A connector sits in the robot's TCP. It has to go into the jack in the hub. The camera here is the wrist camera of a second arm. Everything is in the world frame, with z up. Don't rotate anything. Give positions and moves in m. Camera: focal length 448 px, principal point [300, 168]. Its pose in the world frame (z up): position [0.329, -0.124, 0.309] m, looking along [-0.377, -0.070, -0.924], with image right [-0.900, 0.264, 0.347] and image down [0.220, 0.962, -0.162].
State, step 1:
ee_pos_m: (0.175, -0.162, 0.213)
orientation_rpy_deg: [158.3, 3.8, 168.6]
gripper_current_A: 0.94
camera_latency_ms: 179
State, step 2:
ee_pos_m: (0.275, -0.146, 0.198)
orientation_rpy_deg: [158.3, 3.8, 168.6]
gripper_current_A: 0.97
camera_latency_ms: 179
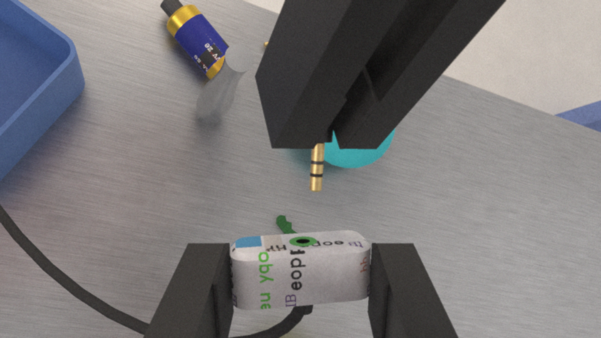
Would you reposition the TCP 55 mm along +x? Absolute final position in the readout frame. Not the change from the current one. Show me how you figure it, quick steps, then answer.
Now at (0.275, -0.146, 0.198)
Move by (0.055, 0.000, 0.000)
x: 0.275 + 0.055 = 0.330
y: -0.146 + 0.000 = -0.146
z: 0.198 + 0.000 = 0.198
Answer: (0.330, -0.146, 0.198)
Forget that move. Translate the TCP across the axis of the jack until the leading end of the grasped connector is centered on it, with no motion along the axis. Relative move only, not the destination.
(0.003, -0.001, -0.003)
